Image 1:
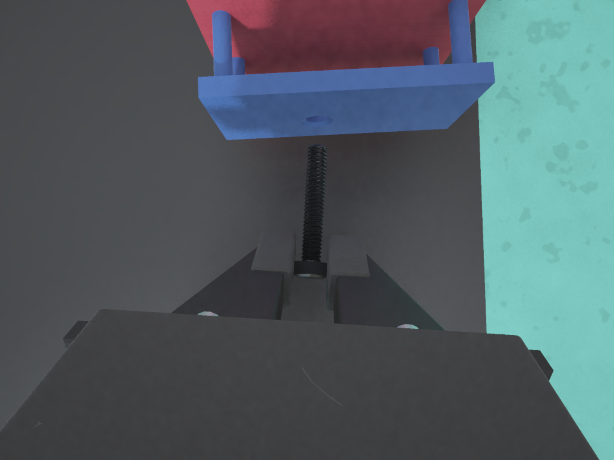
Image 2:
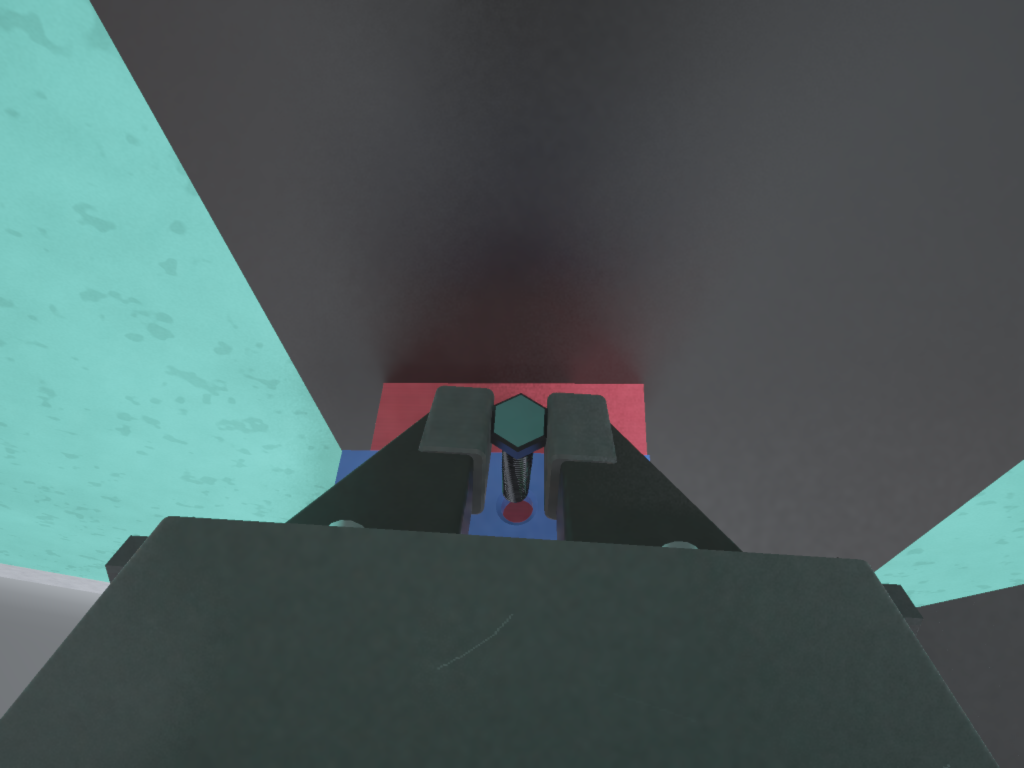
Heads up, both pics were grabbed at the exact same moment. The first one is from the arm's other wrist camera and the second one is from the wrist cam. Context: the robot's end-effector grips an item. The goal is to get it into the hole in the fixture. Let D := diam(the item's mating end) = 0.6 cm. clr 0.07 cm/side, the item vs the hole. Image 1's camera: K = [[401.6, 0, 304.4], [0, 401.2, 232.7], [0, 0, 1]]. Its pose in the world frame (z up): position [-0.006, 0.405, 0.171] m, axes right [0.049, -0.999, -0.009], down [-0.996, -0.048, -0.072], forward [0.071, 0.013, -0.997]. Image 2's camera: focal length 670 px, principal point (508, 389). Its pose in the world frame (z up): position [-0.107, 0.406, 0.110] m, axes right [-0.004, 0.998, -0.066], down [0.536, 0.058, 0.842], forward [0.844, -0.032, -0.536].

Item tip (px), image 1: (317, 147)
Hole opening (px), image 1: (317, 121)
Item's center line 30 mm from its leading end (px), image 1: (311, 244)
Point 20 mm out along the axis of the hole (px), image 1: (320, 185)
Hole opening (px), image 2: (516, 505)
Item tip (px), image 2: (515, 490)
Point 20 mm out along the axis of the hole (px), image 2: (508, 467)
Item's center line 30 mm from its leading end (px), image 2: (518, 441)
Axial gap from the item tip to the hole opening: 8 mm
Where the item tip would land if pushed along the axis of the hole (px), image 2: (518, 505)
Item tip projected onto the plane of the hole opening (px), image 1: (316, 121)

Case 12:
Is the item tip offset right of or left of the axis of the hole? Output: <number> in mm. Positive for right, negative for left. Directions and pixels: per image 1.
0

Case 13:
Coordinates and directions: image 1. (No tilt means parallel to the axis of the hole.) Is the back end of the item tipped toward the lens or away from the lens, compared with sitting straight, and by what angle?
Toward the lens, 7.3°

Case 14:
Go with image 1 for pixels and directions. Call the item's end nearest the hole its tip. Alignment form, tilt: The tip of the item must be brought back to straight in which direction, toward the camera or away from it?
The tip must be brought back 7.3° toward the camera.

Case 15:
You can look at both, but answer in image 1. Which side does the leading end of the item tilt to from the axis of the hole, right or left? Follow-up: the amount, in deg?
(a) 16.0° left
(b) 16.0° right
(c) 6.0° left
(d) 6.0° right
d

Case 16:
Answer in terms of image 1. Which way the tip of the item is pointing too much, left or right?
It points too much to the right.

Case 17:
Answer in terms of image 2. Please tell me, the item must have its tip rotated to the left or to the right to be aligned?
To the right.

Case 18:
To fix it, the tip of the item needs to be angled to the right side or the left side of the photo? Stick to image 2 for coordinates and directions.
It needs to be angled to the right side.
